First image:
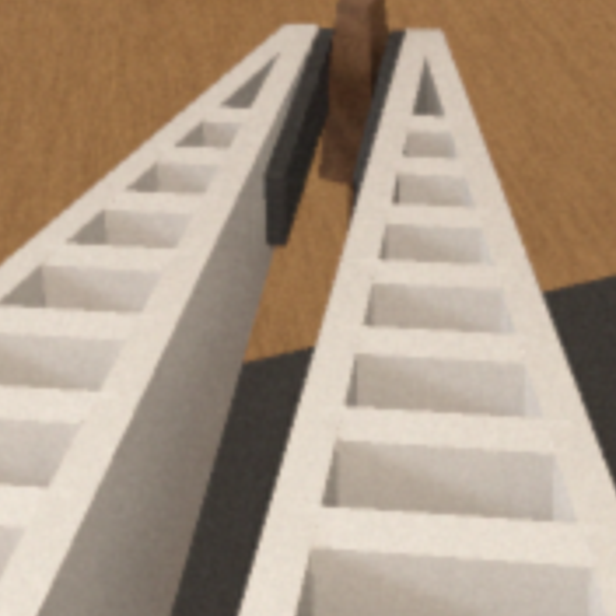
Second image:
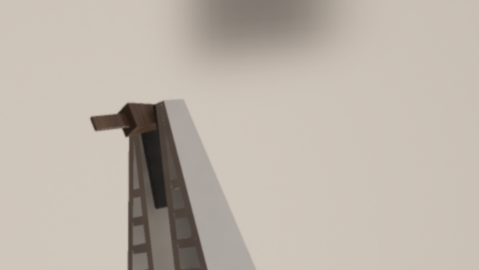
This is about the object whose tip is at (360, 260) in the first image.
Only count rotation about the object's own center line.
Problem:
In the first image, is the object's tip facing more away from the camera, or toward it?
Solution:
Away
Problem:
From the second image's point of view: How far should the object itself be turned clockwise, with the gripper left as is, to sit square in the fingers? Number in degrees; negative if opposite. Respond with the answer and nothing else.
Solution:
+17
